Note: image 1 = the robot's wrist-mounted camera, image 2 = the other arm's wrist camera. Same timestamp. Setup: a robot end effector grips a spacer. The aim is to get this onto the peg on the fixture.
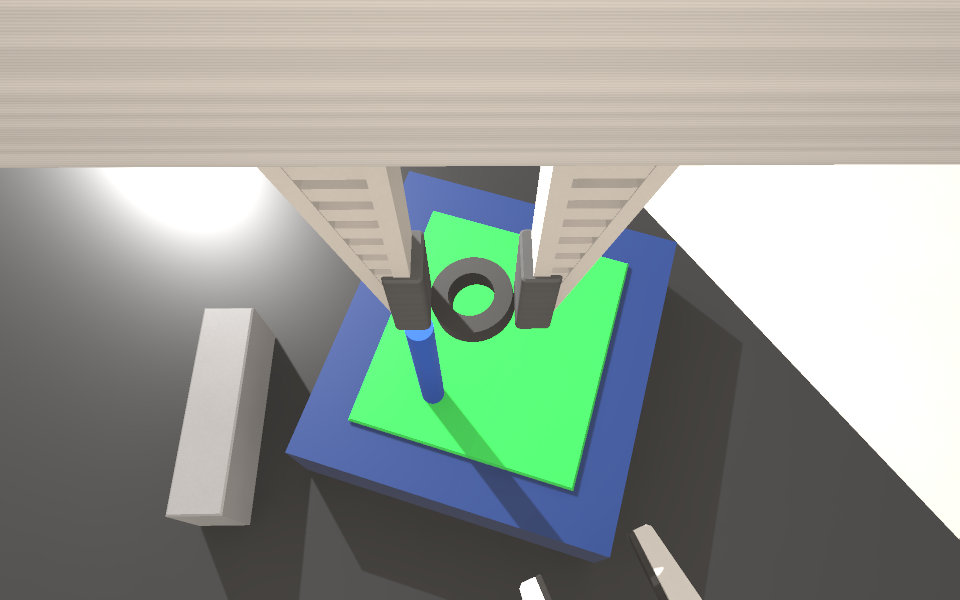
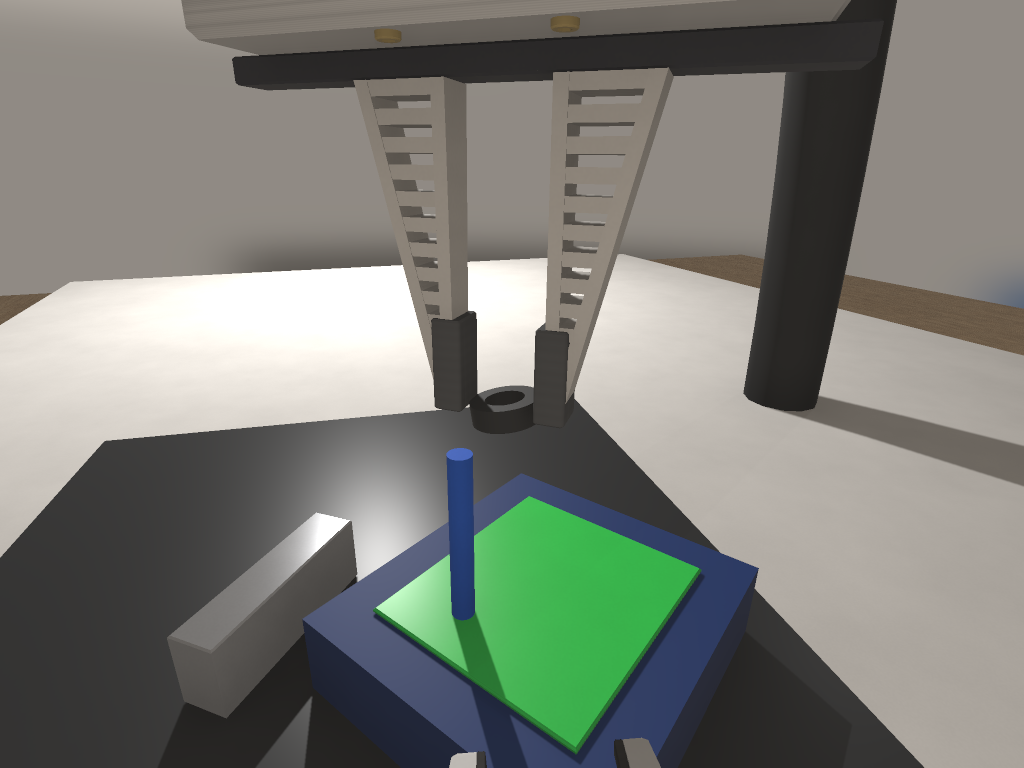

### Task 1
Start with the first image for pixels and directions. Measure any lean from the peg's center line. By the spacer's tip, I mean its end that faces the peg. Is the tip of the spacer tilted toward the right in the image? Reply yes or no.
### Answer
yes
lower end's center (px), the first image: [475, 305]
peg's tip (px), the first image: [418, 327]
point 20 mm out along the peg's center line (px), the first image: [411, 292]
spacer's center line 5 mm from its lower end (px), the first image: [471, 296]
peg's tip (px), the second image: [459, 454]
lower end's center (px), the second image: [507, 419]
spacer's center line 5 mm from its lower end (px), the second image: [505, 401]
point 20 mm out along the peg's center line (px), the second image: [458, 387]
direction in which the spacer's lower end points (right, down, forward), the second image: [0.13, 0.94, 0.32]
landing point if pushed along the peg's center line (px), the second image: [507, 463]
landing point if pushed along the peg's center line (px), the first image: [475, 326]
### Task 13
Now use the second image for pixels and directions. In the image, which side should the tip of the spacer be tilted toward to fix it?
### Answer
Left
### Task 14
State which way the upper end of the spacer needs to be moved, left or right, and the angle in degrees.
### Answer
Right, 8 degrees
